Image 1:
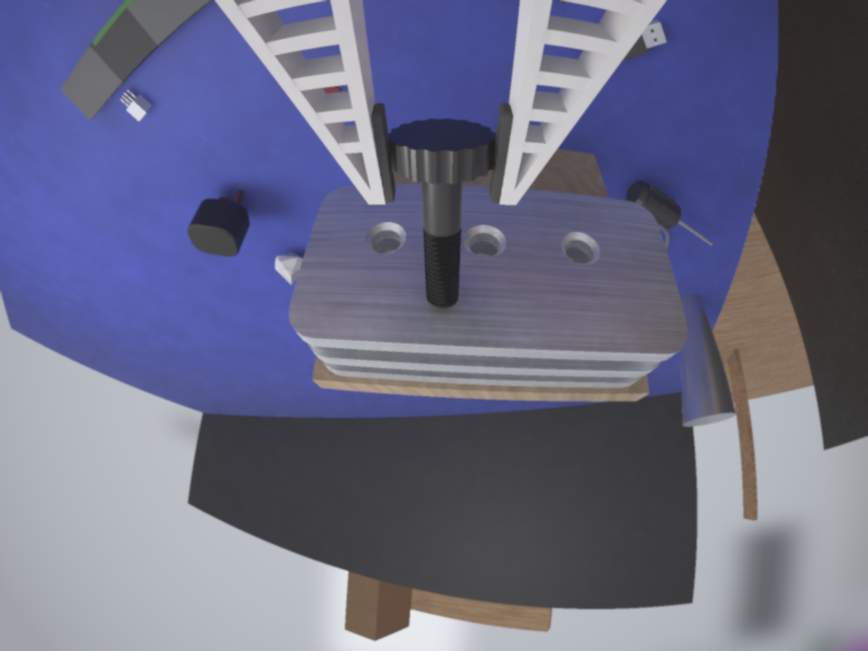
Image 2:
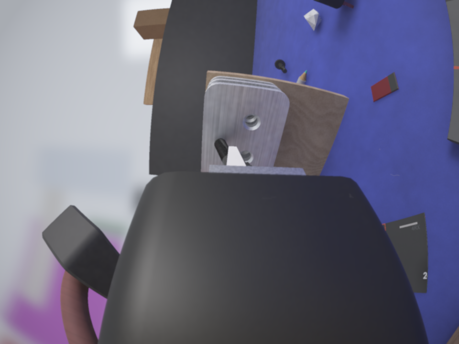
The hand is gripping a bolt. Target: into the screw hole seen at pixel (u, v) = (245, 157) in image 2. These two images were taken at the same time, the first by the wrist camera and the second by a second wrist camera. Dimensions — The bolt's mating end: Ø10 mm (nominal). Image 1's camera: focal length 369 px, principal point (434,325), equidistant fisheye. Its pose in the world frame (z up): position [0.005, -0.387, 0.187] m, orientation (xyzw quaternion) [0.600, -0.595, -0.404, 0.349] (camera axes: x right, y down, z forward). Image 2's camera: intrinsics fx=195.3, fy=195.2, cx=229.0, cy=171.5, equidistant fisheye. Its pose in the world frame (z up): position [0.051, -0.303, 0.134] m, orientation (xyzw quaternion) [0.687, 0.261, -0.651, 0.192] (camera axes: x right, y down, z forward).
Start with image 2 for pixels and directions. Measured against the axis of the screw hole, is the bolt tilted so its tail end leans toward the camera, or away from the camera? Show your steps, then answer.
Leading end at (219,143)
20 mm back along its center line: (226,156)
If it were straight, that would be at (219,156)
The difference has a component of 1.0 px away from the camera
At about 1.13 px/mm, that's 1.0 / 1.13 = 0.9 mm
Its tail end leans asin(0.9 / 20) = 3° that way, so its leading end points toward the camera
=> away

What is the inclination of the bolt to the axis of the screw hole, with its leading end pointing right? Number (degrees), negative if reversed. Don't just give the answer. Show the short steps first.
Leading end at (219,143)
20 mm back along its center line: (226,156)
If it were straight, that would be at (219,156)
The difference has a component of 7.3 px right
At about 1.34 px/mm, that's 7.3 / 1.34 = 5.4 mm
Its tail end leans asin(5.4 / 20) = 16° that way, so its leading end points left
=> -16

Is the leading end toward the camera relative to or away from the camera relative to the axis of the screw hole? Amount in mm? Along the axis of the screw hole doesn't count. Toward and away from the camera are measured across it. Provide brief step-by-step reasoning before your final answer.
Image 2: leading end at (219,143), screw hole at (245,157)
Image 1: leading end at (442,297), screw hole at (484,241)
Let g be the gap along the axis, d the offset away from image 2's camera, and s the offset to the right in image 2
s ≈ -21.1 mm
In image 2 it looks -15.1 mm out along the axis: 0.55 g + 0.83 d + 0.09 s = -15.1
In image 1 it looks -10.4 mm across the axis (right is positive): 0.96 d - 0.27 s = -10.4
Solving: g = 1.3 mm, d = -16.8 mm
=> toward, 16.8 mm
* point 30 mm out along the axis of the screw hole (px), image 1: (492,174)
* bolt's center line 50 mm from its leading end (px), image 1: (441,135)
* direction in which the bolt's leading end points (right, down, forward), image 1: [0.02, 0.67, 0.75]
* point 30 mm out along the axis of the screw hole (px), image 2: (248,179)
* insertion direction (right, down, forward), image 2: [-0.02, -0.61, 0.79]
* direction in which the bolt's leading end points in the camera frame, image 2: [-0.29, -0.60, 0.74]
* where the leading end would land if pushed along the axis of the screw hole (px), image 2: (219,142)
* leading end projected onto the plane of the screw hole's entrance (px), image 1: (442,300)

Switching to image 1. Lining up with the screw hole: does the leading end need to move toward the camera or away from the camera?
away

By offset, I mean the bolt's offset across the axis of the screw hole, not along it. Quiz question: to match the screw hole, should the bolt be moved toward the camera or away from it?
Away from it
